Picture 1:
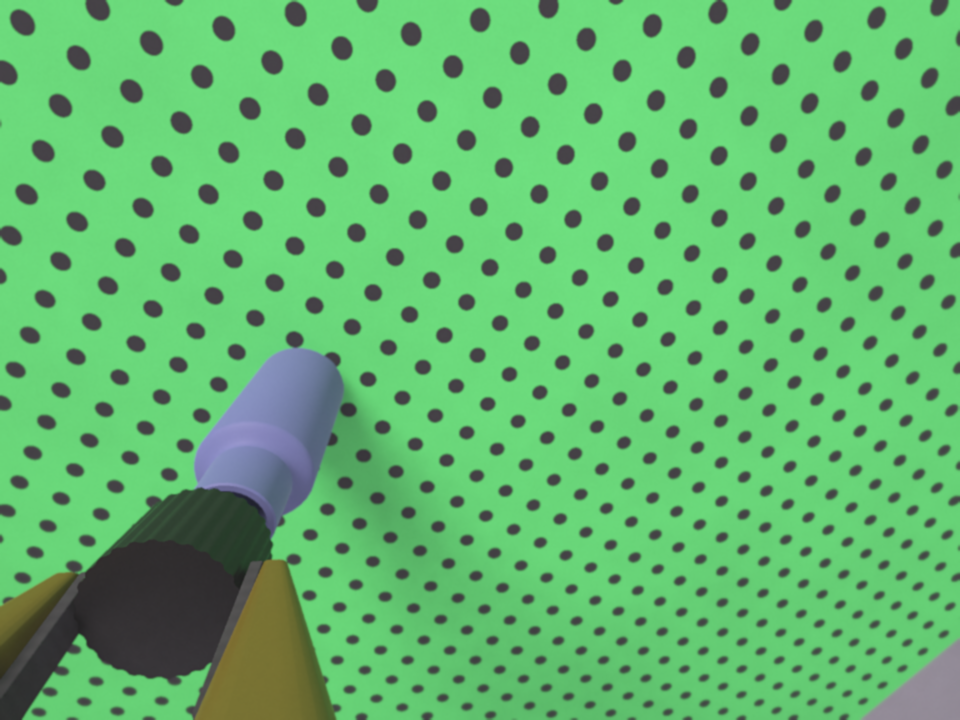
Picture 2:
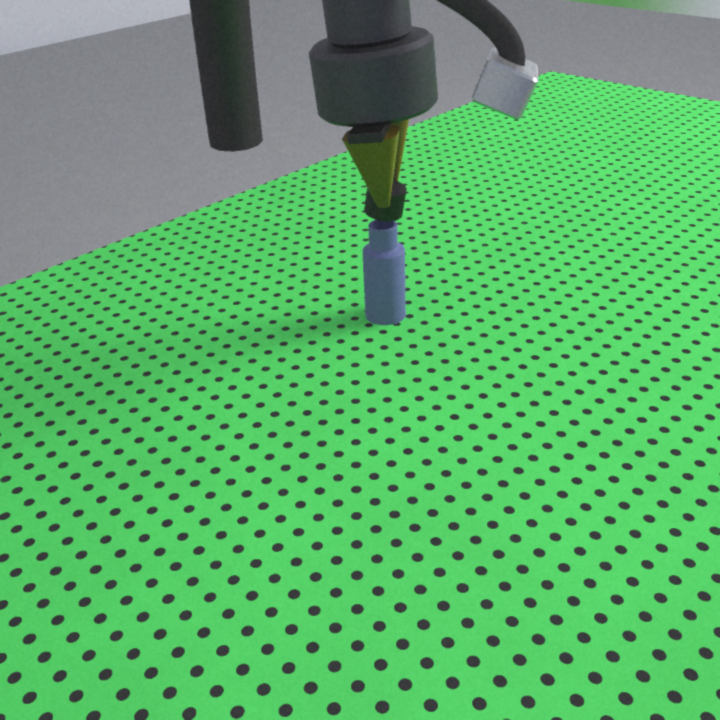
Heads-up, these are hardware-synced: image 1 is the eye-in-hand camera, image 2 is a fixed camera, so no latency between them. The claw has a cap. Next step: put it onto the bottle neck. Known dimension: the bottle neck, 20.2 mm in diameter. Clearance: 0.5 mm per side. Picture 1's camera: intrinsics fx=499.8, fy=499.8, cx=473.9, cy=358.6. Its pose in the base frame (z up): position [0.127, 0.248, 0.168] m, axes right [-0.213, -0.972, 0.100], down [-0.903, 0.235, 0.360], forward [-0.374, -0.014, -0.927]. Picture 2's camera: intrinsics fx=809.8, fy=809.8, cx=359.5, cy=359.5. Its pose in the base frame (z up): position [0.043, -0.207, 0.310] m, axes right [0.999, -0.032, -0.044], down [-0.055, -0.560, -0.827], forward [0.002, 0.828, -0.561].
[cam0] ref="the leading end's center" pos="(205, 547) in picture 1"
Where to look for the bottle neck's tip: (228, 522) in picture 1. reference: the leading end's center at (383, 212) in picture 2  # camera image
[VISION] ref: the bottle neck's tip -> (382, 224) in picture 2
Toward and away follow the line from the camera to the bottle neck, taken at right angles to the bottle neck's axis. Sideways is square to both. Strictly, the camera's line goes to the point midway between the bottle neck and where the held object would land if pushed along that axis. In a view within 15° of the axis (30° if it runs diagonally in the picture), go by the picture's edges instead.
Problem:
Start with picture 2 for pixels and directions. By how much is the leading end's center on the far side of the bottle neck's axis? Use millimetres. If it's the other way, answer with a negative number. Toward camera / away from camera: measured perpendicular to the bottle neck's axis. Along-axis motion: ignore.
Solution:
2

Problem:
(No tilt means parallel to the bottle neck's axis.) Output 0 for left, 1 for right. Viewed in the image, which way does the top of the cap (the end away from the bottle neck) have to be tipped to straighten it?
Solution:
0

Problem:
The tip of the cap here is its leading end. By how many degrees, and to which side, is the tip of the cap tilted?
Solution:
9.4° to the left

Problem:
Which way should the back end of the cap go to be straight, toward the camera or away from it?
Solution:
Away from the camera, by 3.1°.

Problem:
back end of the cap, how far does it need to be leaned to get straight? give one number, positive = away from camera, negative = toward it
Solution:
+3.1°
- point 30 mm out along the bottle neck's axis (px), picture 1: (165, 641)
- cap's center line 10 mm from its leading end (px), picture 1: (184, 577)
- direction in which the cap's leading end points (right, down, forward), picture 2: [-0.12, 0.79, 0.60]
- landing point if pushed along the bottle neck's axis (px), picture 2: (383, 223)
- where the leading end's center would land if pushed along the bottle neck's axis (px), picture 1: (220, 521)

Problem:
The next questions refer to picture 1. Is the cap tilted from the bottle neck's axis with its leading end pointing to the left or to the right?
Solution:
right

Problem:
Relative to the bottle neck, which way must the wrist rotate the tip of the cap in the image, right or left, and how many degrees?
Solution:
Left, 4.0 degrees
